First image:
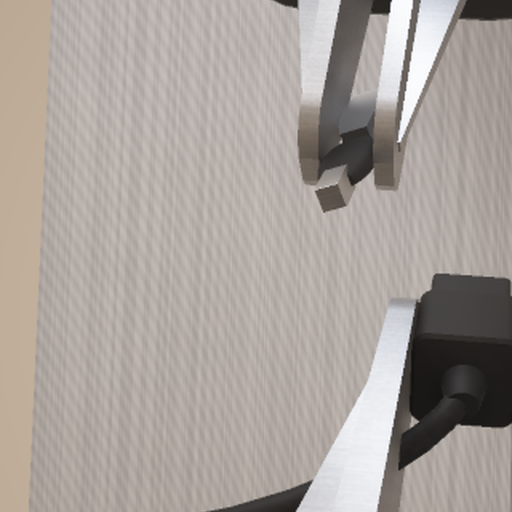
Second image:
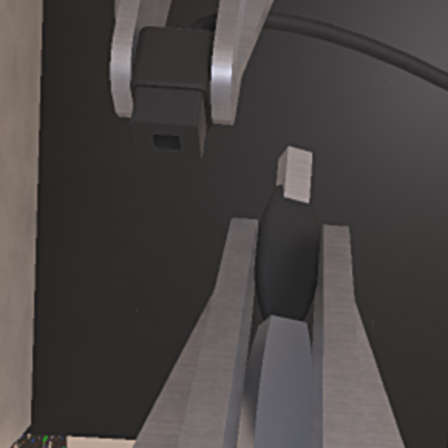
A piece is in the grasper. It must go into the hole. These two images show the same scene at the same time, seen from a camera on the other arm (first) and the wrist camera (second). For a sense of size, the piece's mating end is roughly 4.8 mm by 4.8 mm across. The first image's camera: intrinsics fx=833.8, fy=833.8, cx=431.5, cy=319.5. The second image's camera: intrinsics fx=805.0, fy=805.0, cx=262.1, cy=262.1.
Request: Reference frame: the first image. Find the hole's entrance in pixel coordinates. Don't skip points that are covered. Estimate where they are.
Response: (469, 309)

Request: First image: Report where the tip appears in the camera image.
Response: (330, 198)

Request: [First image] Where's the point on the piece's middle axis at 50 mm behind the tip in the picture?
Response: (368, 122)

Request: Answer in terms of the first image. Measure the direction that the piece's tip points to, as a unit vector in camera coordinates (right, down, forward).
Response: [-0.07, 0.49, -0.87]

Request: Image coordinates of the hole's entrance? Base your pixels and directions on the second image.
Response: (166, 142)

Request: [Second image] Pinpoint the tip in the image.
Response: (295, 155)

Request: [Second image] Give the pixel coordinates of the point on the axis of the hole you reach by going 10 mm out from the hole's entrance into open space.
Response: (160, 183)

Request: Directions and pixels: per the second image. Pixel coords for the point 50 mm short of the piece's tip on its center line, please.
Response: (274, 420)

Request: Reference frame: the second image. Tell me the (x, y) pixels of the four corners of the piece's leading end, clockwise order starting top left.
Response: (288, 145), (312, 152), (302, 164), (278, 158)

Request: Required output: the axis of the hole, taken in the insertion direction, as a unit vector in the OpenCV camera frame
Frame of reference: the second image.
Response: [0.08, -0.90, 0.42]

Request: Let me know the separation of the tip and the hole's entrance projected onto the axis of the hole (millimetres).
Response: 11 mm

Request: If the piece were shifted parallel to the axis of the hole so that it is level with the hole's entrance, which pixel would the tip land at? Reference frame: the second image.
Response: (299, 108)

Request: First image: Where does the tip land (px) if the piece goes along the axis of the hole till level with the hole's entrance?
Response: (319, 220)

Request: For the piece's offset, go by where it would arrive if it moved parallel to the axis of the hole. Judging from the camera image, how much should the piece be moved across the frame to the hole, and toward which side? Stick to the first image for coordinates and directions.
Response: 30 mm toward the right

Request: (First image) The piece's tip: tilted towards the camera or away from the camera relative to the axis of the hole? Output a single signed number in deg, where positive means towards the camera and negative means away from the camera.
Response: +0.7

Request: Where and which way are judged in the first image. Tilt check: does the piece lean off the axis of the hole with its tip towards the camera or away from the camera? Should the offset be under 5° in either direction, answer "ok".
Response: ok

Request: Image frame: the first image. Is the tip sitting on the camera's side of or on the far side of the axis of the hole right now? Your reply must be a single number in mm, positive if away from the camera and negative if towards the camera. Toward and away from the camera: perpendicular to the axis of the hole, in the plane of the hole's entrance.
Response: -10

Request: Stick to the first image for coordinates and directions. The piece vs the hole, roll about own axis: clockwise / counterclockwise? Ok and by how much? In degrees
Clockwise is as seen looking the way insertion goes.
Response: clockwise, 20.3°

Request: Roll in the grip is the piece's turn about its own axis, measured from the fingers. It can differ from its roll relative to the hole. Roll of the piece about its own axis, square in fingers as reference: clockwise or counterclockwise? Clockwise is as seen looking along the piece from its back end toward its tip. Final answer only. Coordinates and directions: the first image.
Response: clockwise
